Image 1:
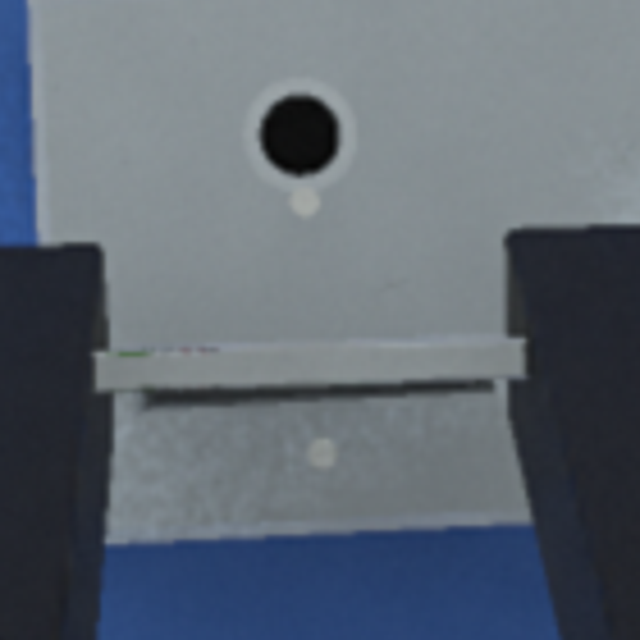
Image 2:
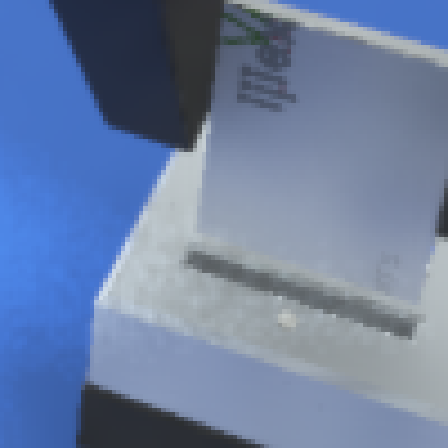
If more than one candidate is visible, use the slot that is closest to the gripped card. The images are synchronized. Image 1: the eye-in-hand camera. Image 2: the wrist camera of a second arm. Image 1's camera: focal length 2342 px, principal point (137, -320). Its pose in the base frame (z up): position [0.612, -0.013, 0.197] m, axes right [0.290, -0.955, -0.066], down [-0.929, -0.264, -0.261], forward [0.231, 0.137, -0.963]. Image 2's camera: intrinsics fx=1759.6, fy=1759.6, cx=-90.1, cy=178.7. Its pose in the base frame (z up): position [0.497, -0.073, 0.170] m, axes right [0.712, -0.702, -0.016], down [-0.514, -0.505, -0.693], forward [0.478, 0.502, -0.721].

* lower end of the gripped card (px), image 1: (313, 356)
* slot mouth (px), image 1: (317, 382)
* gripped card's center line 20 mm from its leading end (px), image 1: (310, 361)
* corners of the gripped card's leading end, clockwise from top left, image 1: (138, 346), (488, 334), (490, 366), (139, 377)
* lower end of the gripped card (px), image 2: (306, 262)
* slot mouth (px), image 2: (299, 290)
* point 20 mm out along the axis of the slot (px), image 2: (329, 156)
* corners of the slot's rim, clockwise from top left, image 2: (193, 245), (418, 319), (411, 336), (185, 261)
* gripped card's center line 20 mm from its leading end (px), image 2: (333, 124)
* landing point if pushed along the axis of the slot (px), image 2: (303, 277)
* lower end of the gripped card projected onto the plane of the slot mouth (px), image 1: (313, 355)
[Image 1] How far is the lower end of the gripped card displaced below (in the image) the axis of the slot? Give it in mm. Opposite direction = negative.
-1.8
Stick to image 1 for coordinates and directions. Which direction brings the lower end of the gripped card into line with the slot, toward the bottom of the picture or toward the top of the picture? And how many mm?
down, 1.8 mm
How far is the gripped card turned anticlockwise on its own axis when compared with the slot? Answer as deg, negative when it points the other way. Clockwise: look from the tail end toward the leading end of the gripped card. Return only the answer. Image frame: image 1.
-1.2
